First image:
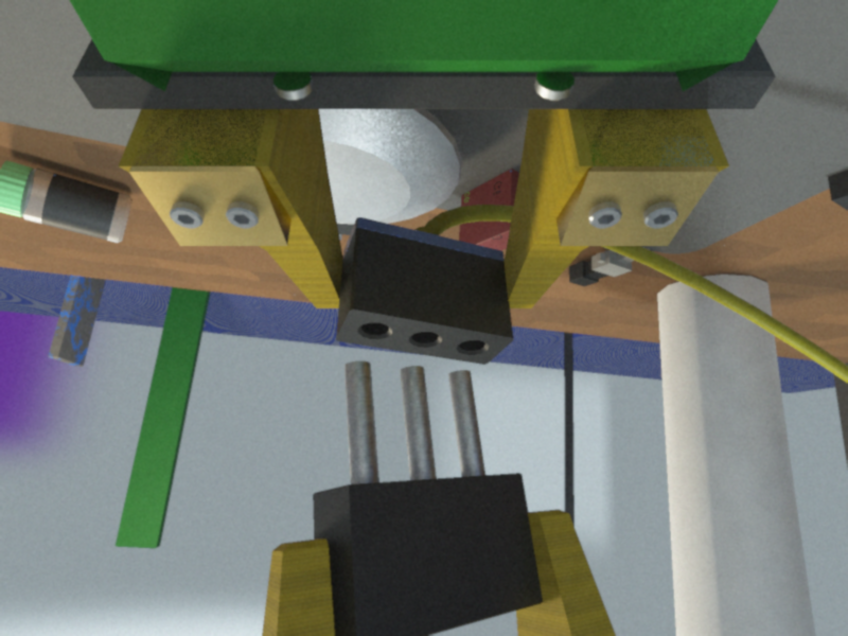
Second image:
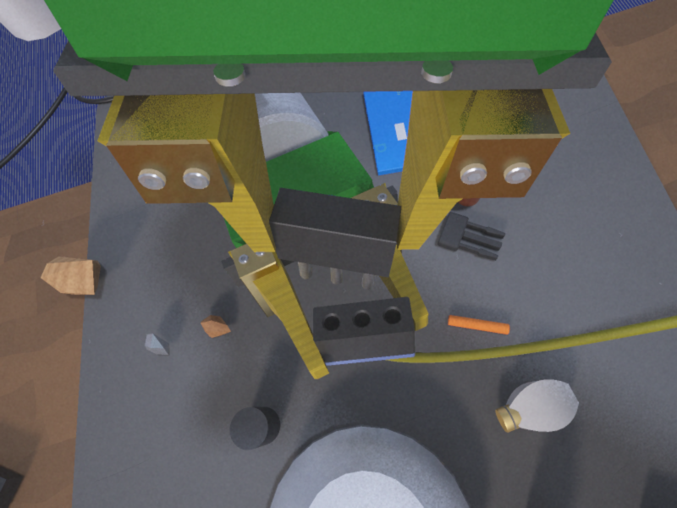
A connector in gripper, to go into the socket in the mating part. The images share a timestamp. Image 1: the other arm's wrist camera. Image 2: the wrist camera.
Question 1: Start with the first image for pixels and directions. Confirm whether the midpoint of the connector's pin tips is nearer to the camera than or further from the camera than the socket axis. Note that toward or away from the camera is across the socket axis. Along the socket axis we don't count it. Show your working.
The first image: tip at (412, 369), socket at (425, 339)
The second image: tip at (336, 278), socket at (361, 318)
Let g be the gap along the axis, d the offset away from the first image's camera, and s the offset to the right in the first image
s ≈ -2.9 mm
In the first image it looks 5.7 mm out along the axis: 0.88 g + 0.47 d + 0.01 s = 5.7
In the second image it looks 16.8 mm out along the axis: 0.46 g - 0.87 d + 0.19 s = 16.8
Solving: g = 13.4 mm, d = -12.9 mm
Answer: Nearer
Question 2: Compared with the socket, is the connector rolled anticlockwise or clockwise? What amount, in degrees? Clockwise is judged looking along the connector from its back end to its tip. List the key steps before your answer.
Across its tip, its midline runs from (346, 363) to (467, 373)
Matched to the socket, that would run from (340, 369) to (476, 369)
So it's rolled about 14° clockwise
Answer: Clockwise, 14°
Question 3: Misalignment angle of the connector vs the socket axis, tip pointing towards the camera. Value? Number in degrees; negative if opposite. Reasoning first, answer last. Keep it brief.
If it were straight, the connector would be seen about 65° from end-on
It's seen about 75° from end-on
Its back end leans 75 - 65 = 10° further from the camera, so its tip points nearer to the camera
Answer: 10
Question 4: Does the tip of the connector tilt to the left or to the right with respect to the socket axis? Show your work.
Tip at (412, 369)
30 mm back along its center line: (429, 535)
If it were straight, that would be at (412, 535)
The difference has a component of 17.2 px to the right
At about 5.9 px/mm, that's 17.2 / 5.9 = 2.9 mm
Its back end leans asin(2.9 / 30) = 6° that way, so its tip points to the left
Answer: Left
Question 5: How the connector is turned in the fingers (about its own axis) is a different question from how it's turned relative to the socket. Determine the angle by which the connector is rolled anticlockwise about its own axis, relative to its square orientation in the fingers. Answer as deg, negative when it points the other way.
-12
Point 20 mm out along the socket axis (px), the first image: (426, 423)
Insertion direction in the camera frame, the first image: [-0.01, -0.86, 0.52]
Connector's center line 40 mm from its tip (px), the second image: (335, 219)
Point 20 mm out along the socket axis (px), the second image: (355, 292)
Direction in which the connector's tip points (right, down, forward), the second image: [0.00, 0.50, 0.87]
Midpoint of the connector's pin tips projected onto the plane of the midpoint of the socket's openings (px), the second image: (342, 296)
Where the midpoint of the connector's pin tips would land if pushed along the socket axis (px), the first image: (411, 310)
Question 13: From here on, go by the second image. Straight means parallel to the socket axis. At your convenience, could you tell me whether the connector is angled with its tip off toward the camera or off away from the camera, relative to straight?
Away
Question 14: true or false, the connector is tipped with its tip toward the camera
false
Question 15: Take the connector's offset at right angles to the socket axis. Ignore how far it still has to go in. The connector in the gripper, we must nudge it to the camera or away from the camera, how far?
To the camera, 12.1 mm.
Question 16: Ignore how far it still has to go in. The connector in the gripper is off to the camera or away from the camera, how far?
Away from the camera, 12.1 mm.
